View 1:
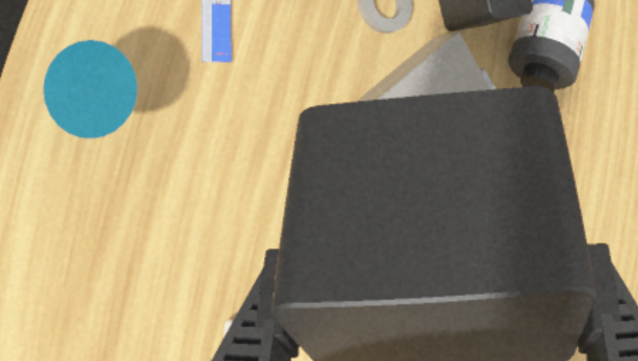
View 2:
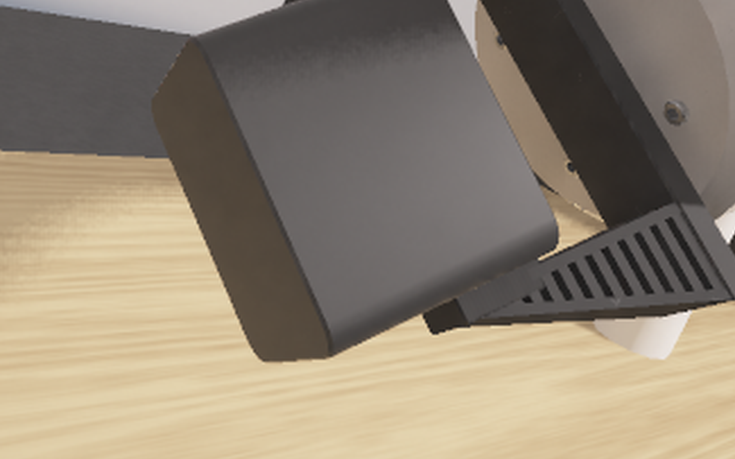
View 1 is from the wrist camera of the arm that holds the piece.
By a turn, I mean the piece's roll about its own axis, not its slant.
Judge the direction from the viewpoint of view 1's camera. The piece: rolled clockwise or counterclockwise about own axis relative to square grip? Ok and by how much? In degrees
counterclockwise, 5°
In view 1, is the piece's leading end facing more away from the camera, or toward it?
away
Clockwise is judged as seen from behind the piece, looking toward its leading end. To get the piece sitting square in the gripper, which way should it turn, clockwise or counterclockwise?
clockwise
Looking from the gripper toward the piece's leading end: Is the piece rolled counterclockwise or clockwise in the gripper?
counterclockwise
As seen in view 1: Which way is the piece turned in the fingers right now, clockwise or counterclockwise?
counterclockwise
